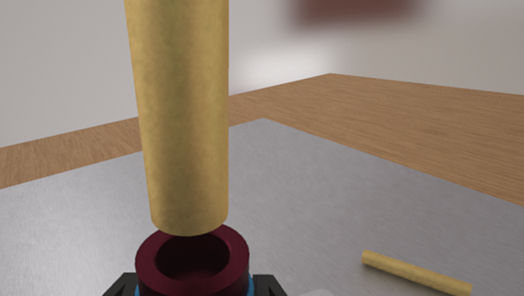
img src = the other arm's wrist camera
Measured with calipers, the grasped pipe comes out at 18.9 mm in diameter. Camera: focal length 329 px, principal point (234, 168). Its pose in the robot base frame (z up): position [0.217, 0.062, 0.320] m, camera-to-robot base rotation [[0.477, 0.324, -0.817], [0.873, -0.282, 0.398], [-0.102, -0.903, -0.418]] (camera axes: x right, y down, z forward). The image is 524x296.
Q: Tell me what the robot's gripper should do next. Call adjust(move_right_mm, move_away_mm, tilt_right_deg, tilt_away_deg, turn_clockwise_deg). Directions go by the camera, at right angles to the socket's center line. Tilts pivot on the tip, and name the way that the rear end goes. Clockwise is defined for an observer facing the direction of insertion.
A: adjust(0.1, 0.2, 0, 1, 0)
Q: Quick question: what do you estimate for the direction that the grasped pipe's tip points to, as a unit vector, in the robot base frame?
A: [-0.08, -0.08, -0.99]
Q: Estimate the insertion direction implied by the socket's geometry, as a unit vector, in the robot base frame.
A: [-0.07, -0.09, -0.99]
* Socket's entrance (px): (193, 252)
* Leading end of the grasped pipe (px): (190, 211)
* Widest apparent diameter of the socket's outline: 75 px
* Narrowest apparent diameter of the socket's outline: 49 px
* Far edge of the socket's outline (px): (191, 230)
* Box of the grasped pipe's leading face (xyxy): [151, 192, 228, 235]
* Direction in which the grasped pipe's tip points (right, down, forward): [-0.01, 0.89, 0.45]
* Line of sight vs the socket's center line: 50°
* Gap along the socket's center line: 13 mm
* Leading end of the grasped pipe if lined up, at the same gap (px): (190, 211)
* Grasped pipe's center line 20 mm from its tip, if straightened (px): (185, 135)
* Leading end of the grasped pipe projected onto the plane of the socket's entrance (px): (192, 253)
